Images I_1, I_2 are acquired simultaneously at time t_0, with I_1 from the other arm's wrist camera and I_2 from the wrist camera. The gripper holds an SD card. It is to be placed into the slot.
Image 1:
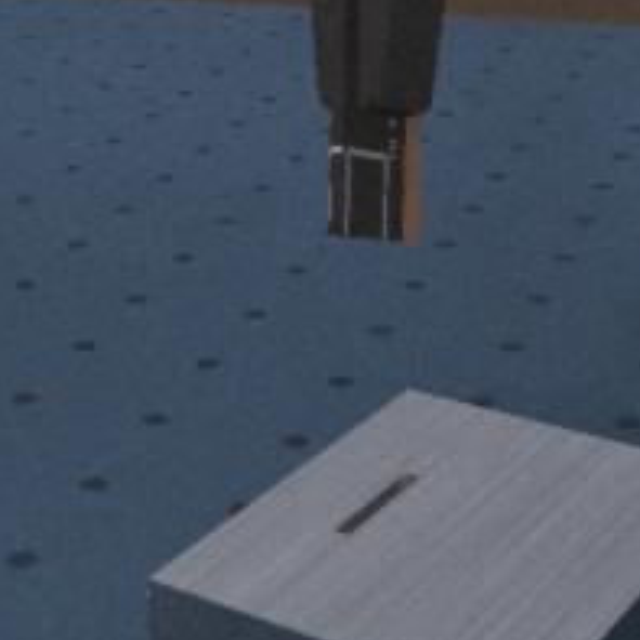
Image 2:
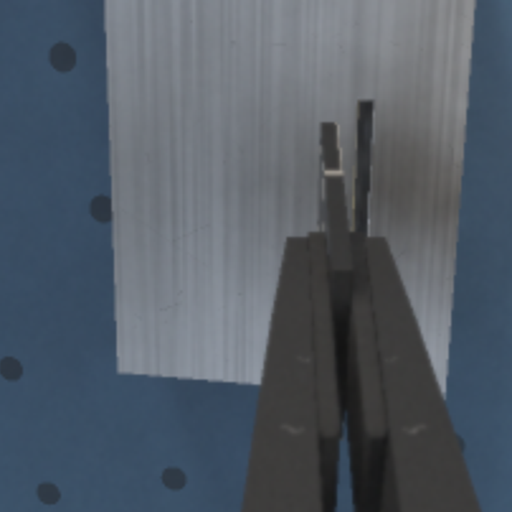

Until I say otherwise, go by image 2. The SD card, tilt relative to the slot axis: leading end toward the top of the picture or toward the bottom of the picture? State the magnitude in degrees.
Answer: 20° up

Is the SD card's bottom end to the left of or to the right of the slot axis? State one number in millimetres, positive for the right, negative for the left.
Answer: 0

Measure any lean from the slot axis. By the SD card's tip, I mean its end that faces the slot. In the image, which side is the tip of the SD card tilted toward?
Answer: Left

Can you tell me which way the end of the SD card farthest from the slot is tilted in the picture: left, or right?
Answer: Right

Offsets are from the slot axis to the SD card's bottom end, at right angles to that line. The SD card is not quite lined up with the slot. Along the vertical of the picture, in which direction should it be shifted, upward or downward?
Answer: Downward

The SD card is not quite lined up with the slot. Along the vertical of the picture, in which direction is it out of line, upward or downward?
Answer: Upward

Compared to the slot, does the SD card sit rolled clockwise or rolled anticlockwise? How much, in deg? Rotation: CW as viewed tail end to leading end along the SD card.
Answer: 1° clockwise

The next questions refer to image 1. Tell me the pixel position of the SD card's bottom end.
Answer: [374, 239]

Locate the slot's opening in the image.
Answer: [378, 501]

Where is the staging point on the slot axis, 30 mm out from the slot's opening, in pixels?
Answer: [382, 334]

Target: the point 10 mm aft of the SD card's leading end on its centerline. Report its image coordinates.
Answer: [375, 174]

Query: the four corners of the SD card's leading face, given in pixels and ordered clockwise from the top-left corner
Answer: [327, 235], [339, 235], [417, 242], [406, 242]

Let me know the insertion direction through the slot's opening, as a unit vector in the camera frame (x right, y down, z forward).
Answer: [0.03, 0.93, 0.37]

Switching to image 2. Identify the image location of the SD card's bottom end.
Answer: [325, 204]

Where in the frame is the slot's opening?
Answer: [362, 171]

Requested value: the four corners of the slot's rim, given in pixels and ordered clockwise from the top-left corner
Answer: [358, 100], [373, 100], [367, 239], [352, 238]

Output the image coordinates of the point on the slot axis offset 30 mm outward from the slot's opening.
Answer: [342, 205]

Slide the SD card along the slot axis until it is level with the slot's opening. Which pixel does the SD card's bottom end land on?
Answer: [361, 149]

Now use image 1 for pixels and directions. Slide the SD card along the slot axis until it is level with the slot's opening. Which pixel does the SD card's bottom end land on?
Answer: [369, 511]

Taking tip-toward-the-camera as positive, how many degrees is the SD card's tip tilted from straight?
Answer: 22 degrees
